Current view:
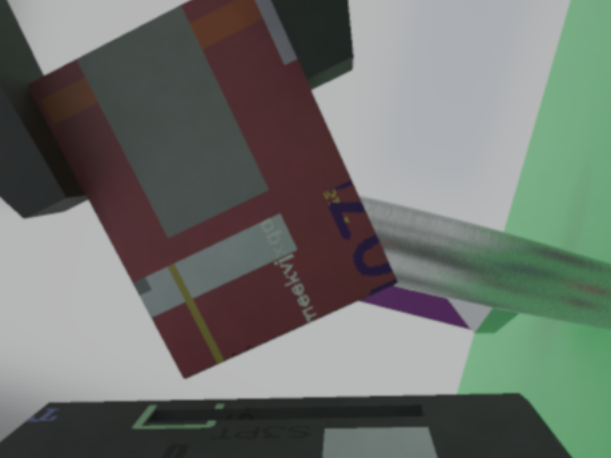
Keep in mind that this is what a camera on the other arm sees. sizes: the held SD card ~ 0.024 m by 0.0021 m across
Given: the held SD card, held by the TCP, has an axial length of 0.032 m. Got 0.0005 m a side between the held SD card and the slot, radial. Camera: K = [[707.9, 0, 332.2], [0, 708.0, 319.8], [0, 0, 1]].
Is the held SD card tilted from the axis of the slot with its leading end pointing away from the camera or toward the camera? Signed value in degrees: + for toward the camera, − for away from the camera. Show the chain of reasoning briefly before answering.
If it were straight, the held SD card would be seen about 77° from end-on
It's seen about 80° from end-on
Its back end leans 80 - 77 = 3° away from the camera, so its leading end points toward the camera
=> 3
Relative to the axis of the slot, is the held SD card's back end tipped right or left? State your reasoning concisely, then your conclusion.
Leading end at (290, 330)
30 mm back along its center line: (151, 48)
If it were straight, that would be at (277, 16)
The difference has a component of 128.3 px left
At about 10.79 px/mm, that's 128.3 / 10.79 = 11.9 mm
Its back end leans asin(11.9 / 30) = 23° that way, so its leading end points right
=> left
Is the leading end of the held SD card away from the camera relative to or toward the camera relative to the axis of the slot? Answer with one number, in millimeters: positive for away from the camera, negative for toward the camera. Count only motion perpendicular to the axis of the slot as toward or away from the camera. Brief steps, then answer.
Leading end at (290, 330), slot at (287, 413)
Gap along the axis ≈ 5.7 mm
Pushed straight in, it lands at (292, 383)
Its miss has a component of 29.1 px away from the camera
Scale that way ≈ 3.29 px/mm
Offset = 29.1 / 3.29 = 8.8 mm
=> 8.8
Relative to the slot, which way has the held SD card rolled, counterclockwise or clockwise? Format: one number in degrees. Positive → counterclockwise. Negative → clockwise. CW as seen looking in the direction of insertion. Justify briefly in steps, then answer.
Across its leading end, its midline runs from (186, 377) to (398, 281)
Matched to the slot, that would run from (186, 377) to (398, 281)
So it's rolled about 0°
=> 0
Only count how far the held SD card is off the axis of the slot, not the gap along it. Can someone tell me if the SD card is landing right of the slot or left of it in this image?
It's landing right of it.
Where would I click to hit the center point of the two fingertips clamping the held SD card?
(195, 141)
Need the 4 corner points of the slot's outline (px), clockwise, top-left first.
(156, 410), (421, 404), (425, 416), (147, 421)
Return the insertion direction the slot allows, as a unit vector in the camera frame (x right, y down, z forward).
[0.03, 0.98, 0.22]
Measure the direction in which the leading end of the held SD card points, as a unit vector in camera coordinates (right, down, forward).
[0.42, 0.89, 0.19]
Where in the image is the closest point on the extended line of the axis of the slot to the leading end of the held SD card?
(284, 353)
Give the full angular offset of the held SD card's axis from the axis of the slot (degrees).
23°
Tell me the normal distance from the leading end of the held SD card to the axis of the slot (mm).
8.9 mm
